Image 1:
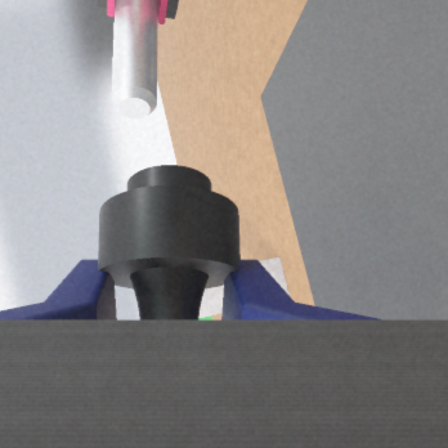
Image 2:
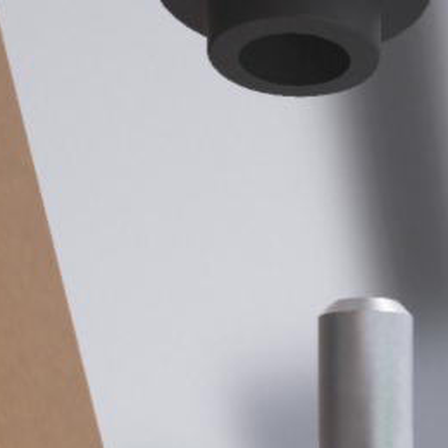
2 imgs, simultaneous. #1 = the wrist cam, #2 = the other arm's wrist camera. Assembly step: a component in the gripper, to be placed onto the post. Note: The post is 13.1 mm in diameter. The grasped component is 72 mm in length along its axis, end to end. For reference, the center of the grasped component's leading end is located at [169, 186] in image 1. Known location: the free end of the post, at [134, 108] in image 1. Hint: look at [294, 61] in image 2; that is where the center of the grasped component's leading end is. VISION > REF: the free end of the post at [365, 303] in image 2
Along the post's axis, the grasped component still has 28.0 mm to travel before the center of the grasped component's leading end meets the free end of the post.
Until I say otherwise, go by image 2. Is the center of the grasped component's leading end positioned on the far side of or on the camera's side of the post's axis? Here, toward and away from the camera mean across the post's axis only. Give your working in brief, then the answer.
Image 2: leading end at [294, 61], post at [365, 303]
Image 1: leading end at [169, 186], post at [134, 108]
Let g be the gap along the axis, d the offset away from image 2's camera, and s the offset to the right in image 2
s ≈ -9.1 mm
In image 2 it looks 29.2 mm out along the axis: 0.99 g - 0.17 d - 0.01 s = 29.2
In image 1 it looks 16.9 mm out along the axis: 0.8 g + 0.6 d - 0.01 s = 16.9
Solving: g = 27.8 mm, d = -9.1 mm
Final answer: camera's side
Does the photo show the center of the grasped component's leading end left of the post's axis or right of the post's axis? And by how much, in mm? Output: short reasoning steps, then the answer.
Leading end at [294, 61], post at [365, 303]
Gap along the axis ≈ 28.0 mm
Pushed straight on, it lands at [295, 289]
Its miss has a component of 69.2 px left
Scale that way ≈ 7.59 px/mm
Offset = 69.2 / 7.59 = 9.1 mm
Final answer: 9.1 mm left
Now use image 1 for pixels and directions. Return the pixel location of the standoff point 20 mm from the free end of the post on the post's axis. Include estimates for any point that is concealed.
[132, 173]
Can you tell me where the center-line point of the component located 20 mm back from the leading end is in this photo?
[169, 262]
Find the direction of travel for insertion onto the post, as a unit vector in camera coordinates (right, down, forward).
[0.01, -0.98, 0.17]
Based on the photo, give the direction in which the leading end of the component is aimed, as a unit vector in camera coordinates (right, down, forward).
[0.00, -0.99, 0.17]
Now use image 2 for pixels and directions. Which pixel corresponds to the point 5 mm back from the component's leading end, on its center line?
[294, 19]
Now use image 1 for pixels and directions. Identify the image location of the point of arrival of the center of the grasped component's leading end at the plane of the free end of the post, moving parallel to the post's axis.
[169, 88]
